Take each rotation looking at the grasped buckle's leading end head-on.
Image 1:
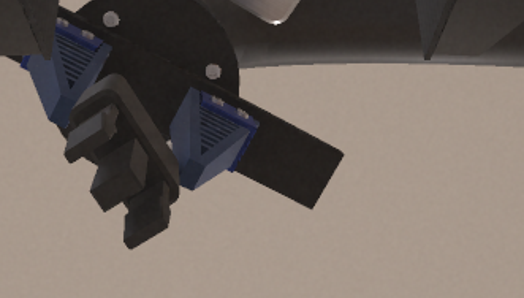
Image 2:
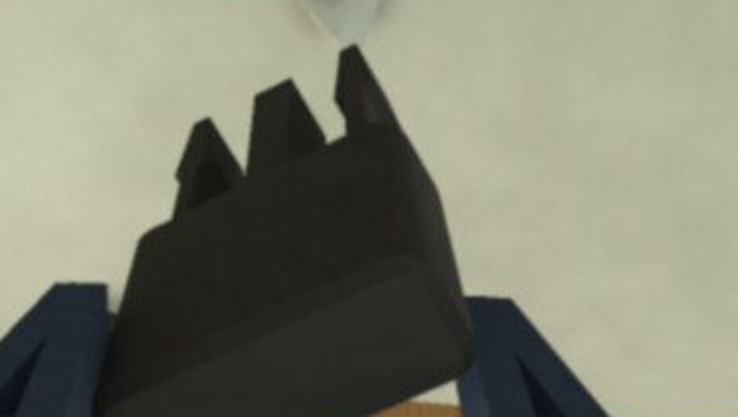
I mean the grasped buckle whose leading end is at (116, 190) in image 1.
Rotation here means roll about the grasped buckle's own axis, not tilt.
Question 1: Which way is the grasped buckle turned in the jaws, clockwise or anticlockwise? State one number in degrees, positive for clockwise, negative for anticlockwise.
31
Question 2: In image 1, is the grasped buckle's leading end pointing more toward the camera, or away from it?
toward
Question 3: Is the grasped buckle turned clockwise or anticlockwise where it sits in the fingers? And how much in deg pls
31° clockwise
